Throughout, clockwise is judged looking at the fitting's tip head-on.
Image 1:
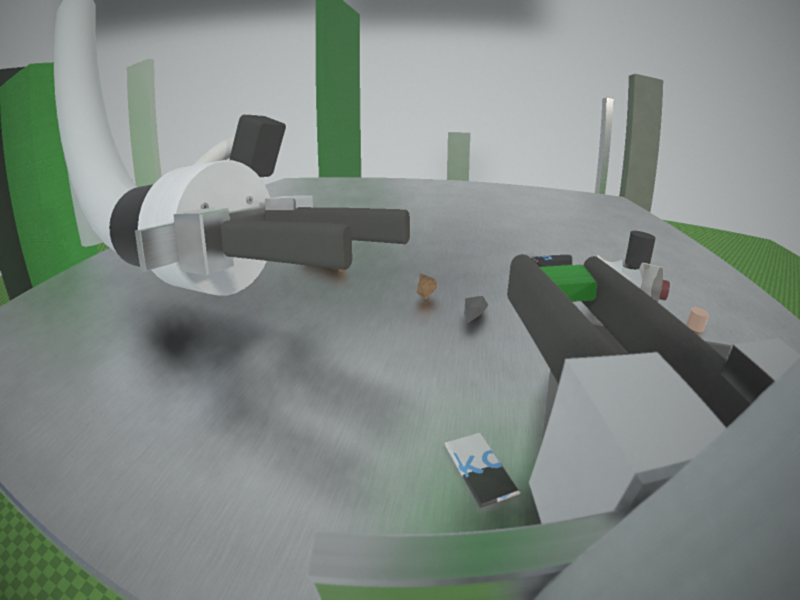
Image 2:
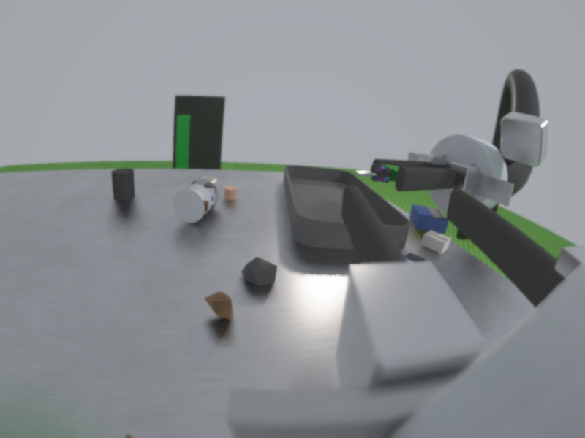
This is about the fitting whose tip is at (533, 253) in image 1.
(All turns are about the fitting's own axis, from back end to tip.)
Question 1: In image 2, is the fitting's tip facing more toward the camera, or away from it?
Toward
